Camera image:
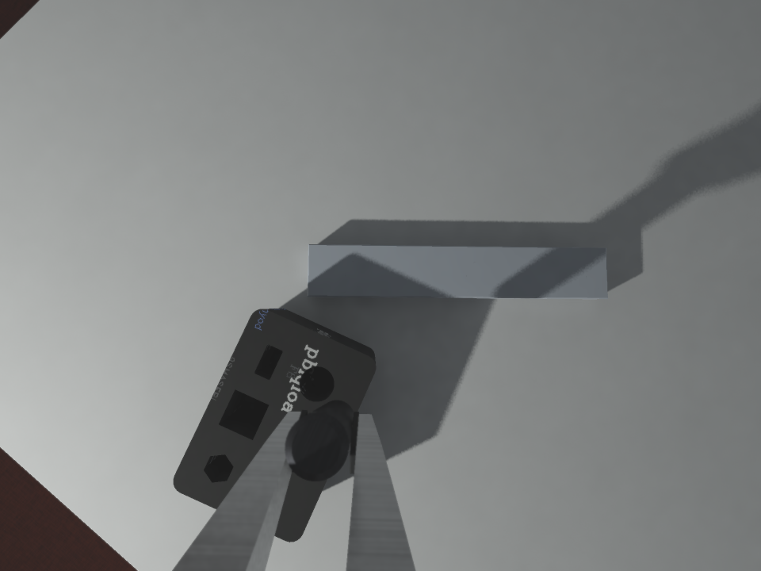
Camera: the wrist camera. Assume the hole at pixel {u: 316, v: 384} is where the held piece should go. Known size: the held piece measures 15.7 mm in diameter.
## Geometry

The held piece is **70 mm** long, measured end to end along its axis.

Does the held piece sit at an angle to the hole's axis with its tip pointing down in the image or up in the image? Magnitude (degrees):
11.4° down
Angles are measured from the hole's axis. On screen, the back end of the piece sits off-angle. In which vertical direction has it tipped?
Up
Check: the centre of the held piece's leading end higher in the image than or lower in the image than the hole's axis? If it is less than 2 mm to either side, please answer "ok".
lower
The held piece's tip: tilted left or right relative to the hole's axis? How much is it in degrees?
0.9° left
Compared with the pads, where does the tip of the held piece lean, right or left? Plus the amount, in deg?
0.9° left
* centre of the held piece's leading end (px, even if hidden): (336, 419)
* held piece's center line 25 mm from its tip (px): (331, 426)
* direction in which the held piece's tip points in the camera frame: [-0.04, 0.26, 0.96]
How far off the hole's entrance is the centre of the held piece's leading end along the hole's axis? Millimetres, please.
Can't tell exactly when looking along the axis: probably 15 to 35 mm. A side view would settle it.
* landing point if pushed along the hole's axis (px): (340, 406)
